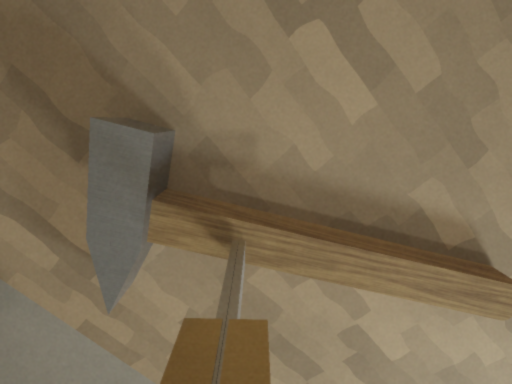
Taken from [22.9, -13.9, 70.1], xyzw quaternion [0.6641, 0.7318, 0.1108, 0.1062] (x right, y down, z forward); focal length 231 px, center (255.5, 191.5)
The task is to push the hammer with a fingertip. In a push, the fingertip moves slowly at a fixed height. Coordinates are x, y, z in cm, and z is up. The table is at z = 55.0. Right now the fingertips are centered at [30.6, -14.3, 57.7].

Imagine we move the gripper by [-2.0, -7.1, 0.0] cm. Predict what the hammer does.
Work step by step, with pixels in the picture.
The push goes from [238, 250] to [118, 208].
In the picture, it goes mostly left.
The center of mass is at [157, 210]. Projected to the push's height, it's at [148, 218].
The push's line passes through the center of mass.
Pushing left, through the center of mass, slides it with almost no turn.
Answer: It slides along with almost no turn.
